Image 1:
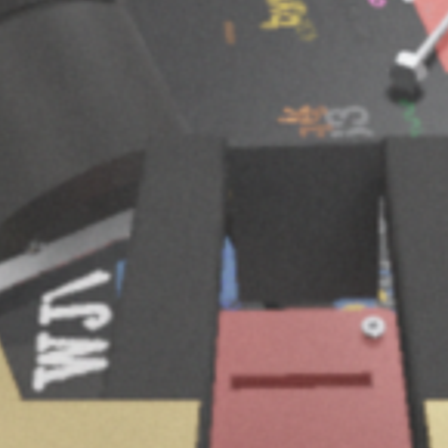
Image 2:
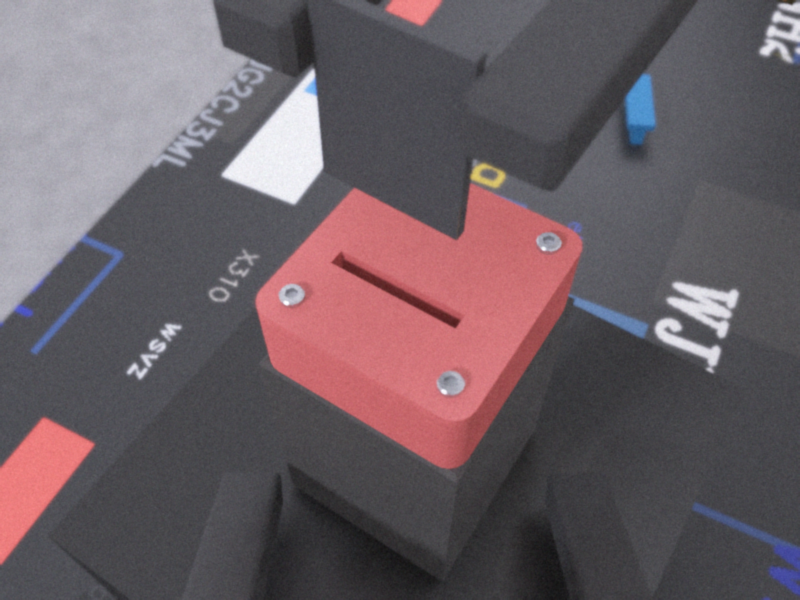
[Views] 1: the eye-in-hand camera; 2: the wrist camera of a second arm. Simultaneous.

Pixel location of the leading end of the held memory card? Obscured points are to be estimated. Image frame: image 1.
(308, 298)
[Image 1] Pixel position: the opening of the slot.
(301, 381)
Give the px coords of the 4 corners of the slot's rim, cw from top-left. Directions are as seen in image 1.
(230, 375), (371, 372), (373, 386), (229, 389)
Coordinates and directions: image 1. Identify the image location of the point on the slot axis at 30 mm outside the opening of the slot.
(299, 246)
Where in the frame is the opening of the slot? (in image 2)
(396, 288)
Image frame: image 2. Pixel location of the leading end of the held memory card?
(391, 201)
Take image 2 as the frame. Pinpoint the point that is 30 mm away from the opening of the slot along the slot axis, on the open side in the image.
(395, 161)
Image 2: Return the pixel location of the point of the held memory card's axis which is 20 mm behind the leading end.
(392, 98)
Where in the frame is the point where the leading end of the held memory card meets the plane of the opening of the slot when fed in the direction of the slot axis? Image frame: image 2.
(393, 280)
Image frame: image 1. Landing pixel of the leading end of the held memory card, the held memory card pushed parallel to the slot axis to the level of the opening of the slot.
(309, 385)
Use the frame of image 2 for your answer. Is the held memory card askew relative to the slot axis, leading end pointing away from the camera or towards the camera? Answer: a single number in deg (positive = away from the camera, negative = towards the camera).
1
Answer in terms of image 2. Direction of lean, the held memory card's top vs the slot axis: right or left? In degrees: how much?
1° right
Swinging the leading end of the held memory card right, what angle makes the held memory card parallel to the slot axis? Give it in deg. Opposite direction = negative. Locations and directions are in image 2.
1
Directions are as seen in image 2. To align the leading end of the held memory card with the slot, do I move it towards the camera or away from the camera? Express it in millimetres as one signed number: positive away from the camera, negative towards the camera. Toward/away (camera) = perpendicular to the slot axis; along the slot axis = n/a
-1.6
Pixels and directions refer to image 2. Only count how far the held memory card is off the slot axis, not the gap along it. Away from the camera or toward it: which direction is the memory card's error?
Away from the camera.
